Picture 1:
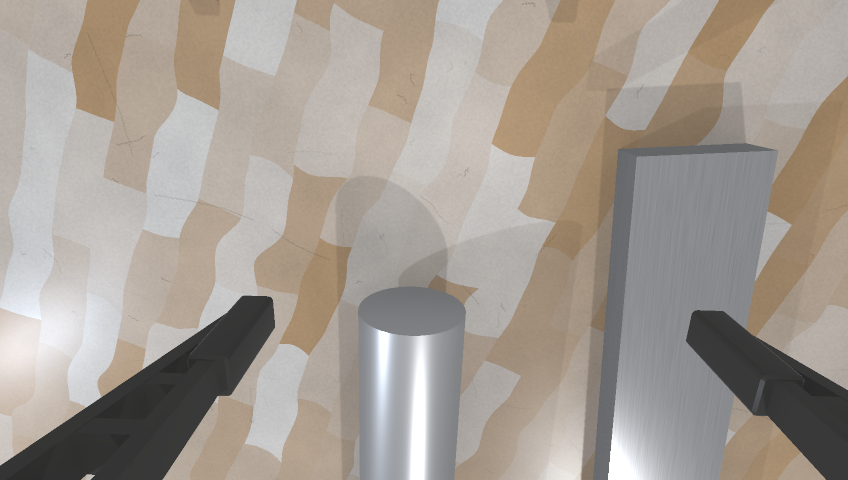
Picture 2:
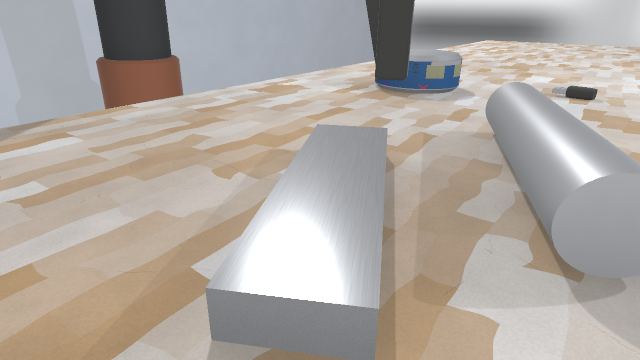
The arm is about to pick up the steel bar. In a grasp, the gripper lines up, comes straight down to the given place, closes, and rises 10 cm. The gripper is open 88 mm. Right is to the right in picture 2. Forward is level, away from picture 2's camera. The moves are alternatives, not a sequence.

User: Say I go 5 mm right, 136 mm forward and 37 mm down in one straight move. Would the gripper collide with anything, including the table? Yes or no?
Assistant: Yes

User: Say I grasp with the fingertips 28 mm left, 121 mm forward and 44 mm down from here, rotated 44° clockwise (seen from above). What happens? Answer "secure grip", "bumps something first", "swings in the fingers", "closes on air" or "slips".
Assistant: slips

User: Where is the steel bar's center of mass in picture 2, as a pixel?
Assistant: [333, 192]

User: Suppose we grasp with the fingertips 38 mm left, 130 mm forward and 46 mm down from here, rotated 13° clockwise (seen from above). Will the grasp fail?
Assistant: Yes.

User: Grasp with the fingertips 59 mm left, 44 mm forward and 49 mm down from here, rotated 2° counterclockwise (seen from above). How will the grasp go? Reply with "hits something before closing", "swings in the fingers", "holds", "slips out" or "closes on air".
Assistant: holds
